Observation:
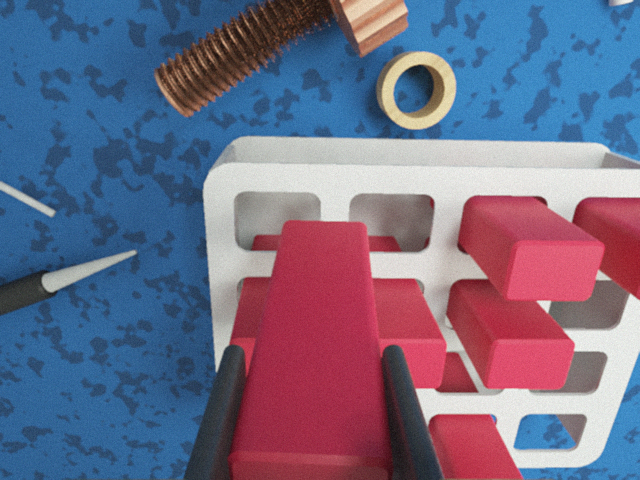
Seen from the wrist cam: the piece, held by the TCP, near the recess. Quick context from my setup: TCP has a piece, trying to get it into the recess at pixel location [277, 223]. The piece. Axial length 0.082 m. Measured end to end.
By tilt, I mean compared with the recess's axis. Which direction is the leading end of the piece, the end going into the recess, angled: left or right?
right
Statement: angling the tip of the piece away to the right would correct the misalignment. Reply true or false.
false
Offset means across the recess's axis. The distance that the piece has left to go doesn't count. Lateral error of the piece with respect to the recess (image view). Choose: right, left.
Right
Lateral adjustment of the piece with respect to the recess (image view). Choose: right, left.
Left
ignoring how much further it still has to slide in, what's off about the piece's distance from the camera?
it's too far
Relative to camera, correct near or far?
Near
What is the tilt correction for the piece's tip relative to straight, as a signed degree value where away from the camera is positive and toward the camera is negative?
+6°
